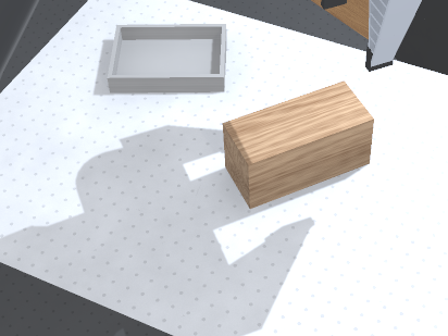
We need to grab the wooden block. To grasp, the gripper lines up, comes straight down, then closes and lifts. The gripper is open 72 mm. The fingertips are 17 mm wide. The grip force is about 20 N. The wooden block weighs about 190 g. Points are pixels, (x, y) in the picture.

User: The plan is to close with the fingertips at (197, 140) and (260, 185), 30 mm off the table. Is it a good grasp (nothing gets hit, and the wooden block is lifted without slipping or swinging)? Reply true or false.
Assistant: false
